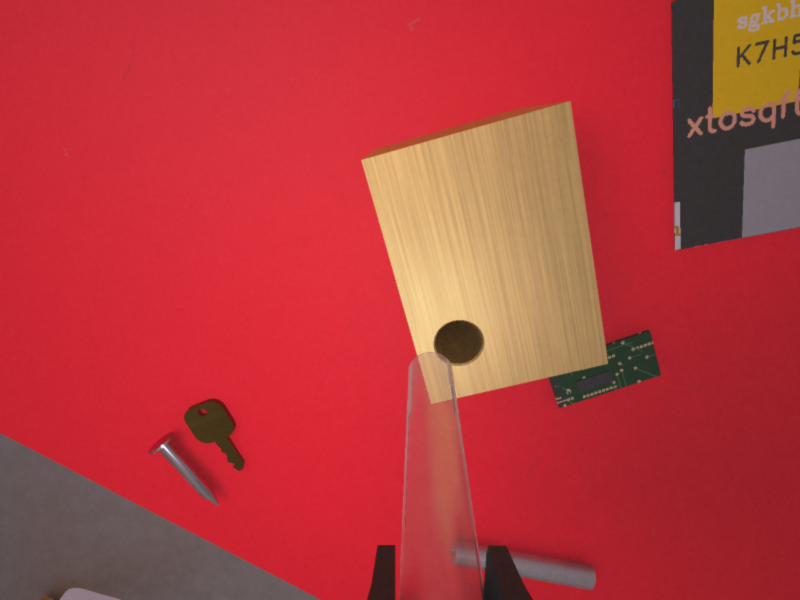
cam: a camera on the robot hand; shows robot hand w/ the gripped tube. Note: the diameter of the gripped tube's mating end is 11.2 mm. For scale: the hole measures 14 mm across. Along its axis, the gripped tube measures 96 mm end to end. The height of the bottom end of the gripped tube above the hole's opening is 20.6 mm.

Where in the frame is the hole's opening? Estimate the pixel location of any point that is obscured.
(458, 343)
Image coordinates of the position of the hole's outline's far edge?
(462, 364)
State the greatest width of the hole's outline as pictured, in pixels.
47 px
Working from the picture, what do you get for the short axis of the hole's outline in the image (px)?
43 px
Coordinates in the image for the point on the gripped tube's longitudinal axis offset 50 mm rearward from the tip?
(437, 512)
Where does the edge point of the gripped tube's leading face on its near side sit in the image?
(427, 352)
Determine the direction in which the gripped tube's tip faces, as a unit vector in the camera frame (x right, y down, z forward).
[0.04, -0.32, 0.95]
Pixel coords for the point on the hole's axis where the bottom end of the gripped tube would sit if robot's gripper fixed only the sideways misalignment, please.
(467, 377)
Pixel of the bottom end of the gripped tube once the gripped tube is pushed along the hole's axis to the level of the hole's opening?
(427, 337)
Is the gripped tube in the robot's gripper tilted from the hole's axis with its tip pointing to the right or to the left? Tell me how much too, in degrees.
right, 1°
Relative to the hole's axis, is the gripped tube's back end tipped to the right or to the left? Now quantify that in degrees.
left, 1°
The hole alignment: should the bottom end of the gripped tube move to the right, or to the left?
right
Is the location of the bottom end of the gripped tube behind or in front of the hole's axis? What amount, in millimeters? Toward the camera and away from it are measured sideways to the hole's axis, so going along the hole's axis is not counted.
in front, 3.6 mm
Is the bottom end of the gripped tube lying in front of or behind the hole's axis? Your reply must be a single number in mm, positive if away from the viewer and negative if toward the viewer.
-3.6
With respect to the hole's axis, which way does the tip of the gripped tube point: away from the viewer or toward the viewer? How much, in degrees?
away, 2°
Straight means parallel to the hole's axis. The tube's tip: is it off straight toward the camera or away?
Away, by 2°.
